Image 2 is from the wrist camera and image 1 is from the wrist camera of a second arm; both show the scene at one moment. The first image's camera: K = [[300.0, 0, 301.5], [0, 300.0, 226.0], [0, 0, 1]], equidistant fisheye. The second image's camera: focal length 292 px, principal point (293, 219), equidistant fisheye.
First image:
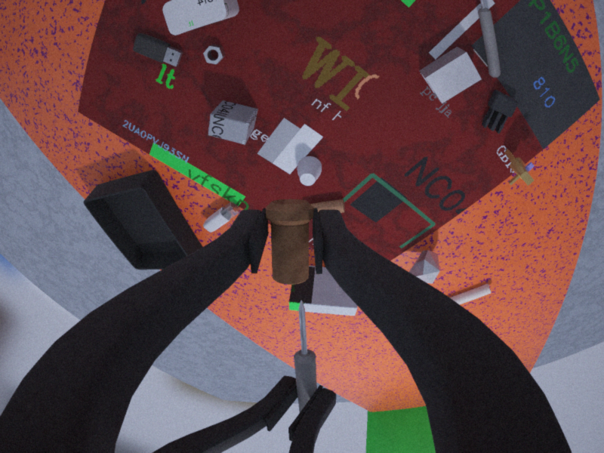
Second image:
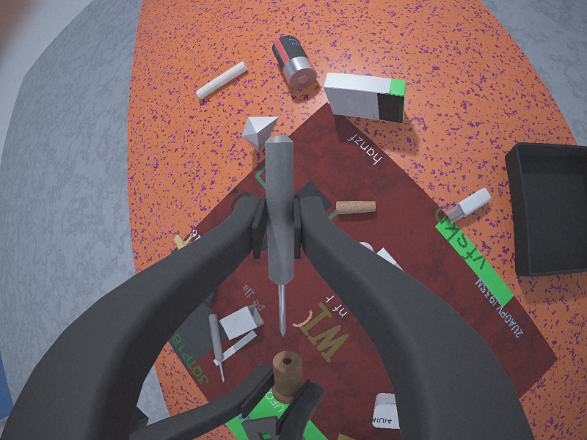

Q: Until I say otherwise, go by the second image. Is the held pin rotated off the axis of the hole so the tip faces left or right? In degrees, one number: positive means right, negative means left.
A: 0
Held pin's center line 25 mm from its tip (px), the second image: (281, 283)
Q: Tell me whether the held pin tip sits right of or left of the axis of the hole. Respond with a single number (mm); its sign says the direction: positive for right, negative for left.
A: -1.4
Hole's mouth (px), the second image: (287, 360)
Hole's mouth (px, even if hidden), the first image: (290, 277)
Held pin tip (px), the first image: (301, 300)
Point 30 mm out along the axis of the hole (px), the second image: (285, 307)
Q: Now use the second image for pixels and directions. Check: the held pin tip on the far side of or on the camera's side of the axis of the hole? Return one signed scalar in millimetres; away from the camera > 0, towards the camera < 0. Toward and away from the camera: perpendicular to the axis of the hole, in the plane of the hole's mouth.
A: 4.7
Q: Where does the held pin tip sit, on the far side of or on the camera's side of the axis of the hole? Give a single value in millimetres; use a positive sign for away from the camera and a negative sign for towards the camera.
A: 4.7
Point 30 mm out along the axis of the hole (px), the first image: (291, 350)
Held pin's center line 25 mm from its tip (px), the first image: (304, 351)
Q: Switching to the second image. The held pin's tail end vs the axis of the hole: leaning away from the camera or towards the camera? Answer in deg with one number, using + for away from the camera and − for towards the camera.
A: 7
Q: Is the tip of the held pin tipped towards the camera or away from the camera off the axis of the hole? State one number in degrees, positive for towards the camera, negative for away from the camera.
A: 7
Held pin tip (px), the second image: (283, 336)
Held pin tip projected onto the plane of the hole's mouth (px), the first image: (301, 274)
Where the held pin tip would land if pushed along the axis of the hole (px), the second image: (283, 352)
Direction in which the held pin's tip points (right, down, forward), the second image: [0.00, 0.96, 0.29]
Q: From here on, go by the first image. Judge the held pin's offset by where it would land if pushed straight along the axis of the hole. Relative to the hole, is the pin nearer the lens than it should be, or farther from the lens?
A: Farther
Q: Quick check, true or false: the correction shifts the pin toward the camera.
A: True
